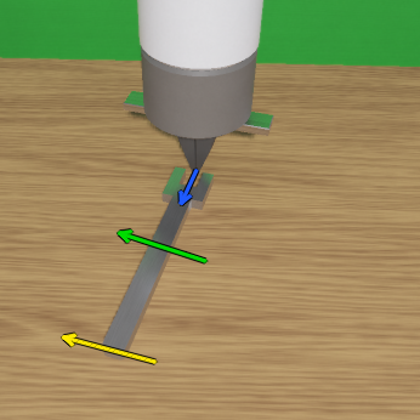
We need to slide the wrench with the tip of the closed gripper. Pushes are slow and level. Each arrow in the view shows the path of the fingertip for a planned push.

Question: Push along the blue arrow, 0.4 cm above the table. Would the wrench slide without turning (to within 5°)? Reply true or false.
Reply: true
